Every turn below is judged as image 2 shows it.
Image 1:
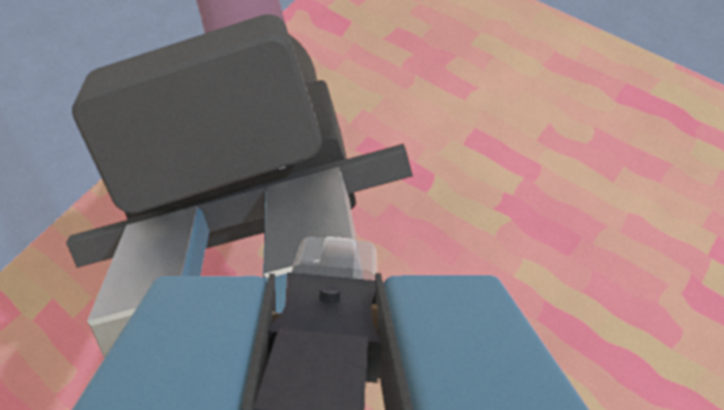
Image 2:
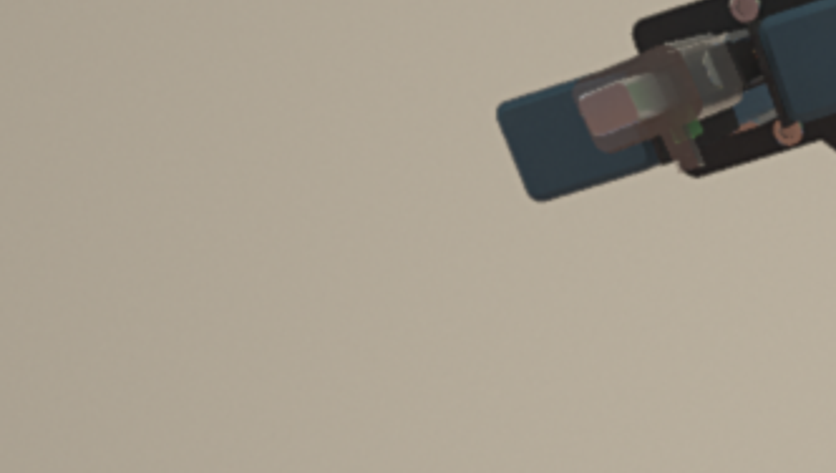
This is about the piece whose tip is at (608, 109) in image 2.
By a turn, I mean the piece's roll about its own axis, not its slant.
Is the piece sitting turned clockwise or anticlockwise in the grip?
anticlockwise

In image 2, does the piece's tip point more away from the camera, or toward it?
toward
